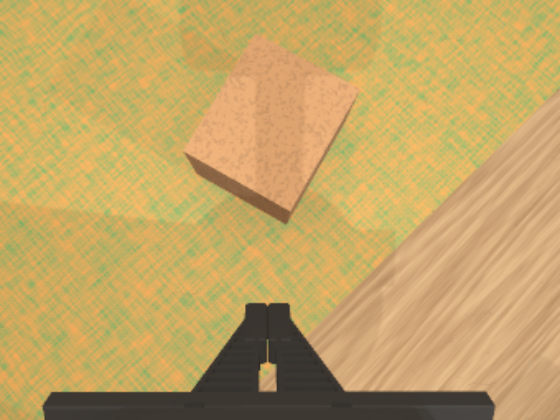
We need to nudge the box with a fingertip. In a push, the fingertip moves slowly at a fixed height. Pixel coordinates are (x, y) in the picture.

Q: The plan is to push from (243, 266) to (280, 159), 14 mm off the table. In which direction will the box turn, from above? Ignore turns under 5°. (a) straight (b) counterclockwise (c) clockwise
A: b
